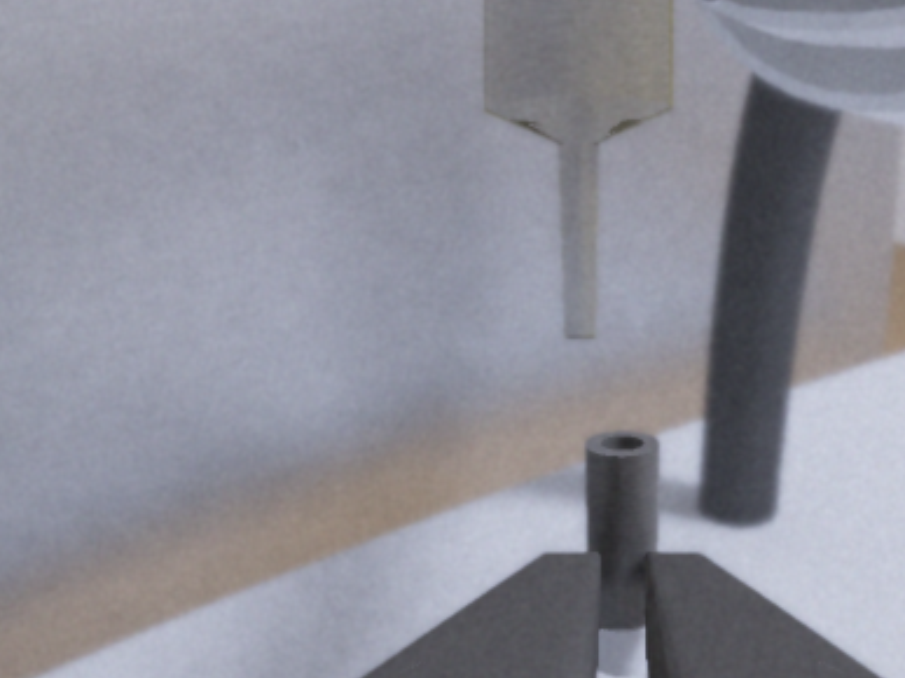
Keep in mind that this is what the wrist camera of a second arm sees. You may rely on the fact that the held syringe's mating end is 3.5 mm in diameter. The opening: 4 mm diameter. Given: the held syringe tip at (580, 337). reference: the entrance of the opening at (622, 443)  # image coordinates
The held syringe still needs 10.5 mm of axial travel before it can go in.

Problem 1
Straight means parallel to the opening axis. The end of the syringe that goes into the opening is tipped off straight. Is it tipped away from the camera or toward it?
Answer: toward
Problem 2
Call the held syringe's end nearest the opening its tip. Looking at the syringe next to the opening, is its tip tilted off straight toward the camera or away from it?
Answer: Its tip is tilted off toward the camera.
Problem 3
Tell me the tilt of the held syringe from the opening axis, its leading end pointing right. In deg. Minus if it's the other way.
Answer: 0
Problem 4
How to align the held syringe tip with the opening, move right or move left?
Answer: right
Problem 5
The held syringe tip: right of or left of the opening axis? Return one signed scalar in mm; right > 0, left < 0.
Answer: -3.7
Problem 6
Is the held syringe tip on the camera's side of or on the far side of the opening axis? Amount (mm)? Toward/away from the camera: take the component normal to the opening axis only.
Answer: camera's side, 2.0 mm
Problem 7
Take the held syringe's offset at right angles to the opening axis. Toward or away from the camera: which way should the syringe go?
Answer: Away from the camera
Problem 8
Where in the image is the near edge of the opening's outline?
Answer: (622, 450)
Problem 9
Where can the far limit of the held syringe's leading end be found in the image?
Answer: (580, 336)
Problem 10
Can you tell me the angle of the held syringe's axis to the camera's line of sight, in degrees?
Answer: 84°
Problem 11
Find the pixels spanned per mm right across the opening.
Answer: 10.8
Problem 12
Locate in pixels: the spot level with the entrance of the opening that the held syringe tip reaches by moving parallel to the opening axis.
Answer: (582, 450)
